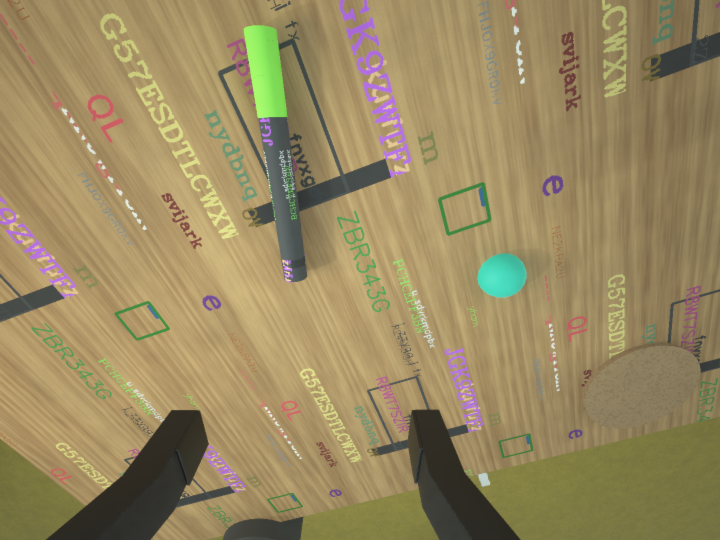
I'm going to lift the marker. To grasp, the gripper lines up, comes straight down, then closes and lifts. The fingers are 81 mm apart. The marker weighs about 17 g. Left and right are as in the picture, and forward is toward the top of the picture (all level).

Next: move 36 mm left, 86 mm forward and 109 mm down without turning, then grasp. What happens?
It's held firmly, and lifts cleanly.

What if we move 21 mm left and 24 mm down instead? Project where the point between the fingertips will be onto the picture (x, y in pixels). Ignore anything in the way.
[269, 382]

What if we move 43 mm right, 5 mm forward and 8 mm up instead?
[421, 434]

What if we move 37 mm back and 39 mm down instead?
[321, 411]

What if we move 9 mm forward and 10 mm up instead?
[302, 434]

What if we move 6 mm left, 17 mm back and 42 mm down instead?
[309, 380]

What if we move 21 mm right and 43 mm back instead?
[361, 491]

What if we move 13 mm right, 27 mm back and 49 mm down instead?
[344, 383]

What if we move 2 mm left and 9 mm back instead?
[305, 442]
